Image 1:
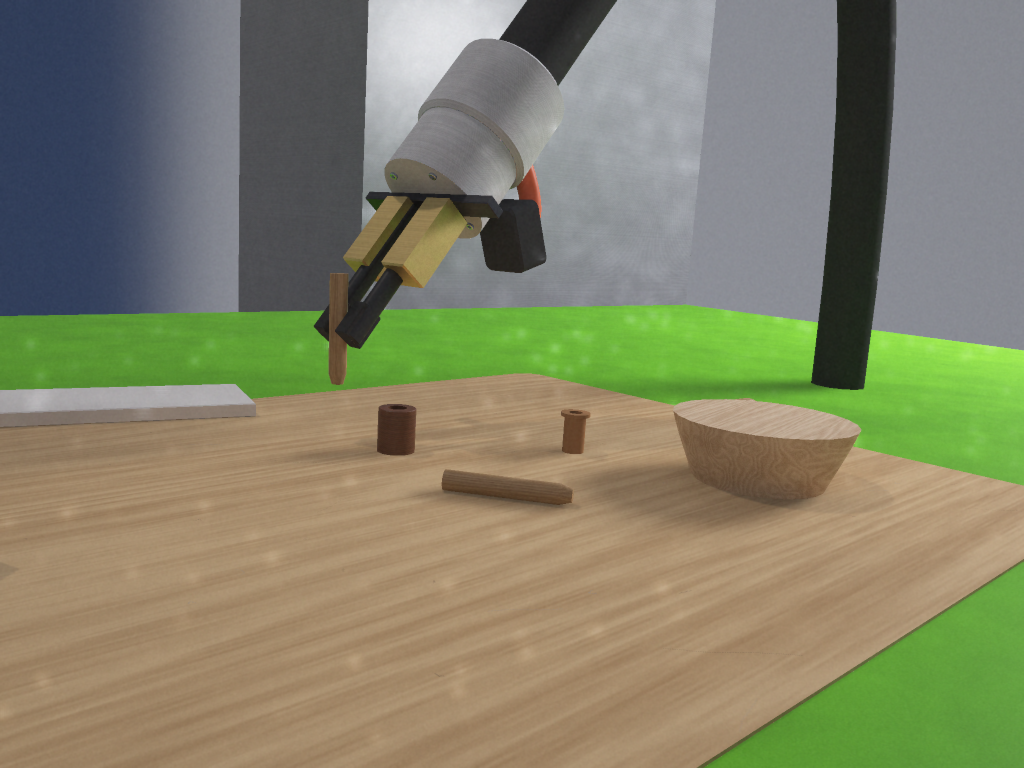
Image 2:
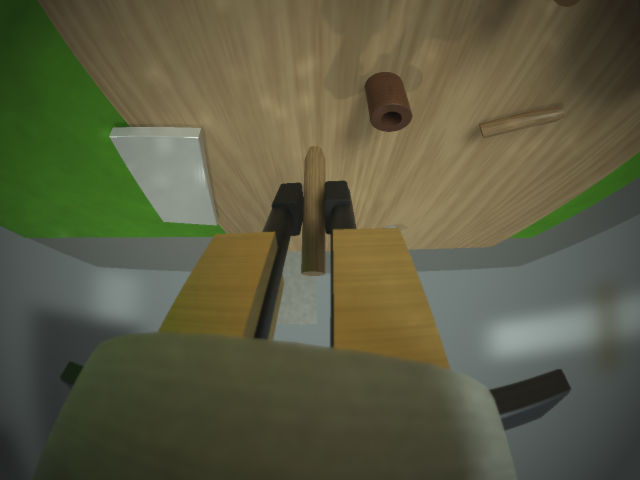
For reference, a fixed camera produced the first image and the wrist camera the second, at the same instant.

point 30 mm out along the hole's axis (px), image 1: (399, 352)
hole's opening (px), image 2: (391, 118)
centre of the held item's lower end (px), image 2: (315, 149)
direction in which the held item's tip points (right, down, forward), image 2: [0.01, -0.95, 0.30]
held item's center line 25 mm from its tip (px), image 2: (314, 194)
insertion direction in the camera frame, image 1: [-0.06, 0.98, 0.18]
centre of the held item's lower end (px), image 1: (337, 383)
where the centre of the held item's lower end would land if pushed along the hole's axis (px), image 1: (336, 397)
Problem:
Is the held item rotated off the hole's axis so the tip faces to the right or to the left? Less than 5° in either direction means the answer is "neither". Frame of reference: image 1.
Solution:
neither
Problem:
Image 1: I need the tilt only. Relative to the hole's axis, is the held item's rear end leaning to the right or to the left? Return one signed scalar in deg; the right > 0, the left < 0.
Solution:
-1
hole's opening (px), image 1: (397, 407)
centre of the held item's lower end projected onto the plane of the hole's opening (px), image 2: (315, 137)
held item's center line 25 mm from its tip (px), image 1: (338, 339)
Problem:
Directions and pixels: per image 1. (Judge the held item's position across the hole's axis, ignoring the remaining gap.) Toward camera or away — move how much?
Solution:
21 mm toward the camera.
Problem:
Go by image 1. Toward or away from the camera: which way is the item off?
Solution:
Away from the camera
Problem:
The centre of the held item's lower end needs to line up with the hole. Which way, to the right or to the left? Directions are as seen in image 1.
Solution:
right
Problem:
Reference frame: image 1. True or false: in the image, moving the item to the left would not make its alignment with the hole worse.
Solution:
False
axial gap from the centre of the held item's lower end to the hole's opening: 8 mm
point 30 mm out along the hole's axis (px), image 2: (401, 171)
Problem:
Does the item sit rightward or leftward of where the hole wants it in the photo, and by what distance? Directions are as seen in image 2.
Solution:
Leftward, 38 mm
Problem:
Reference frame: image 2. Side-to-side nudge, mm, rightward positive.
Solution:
38 mm
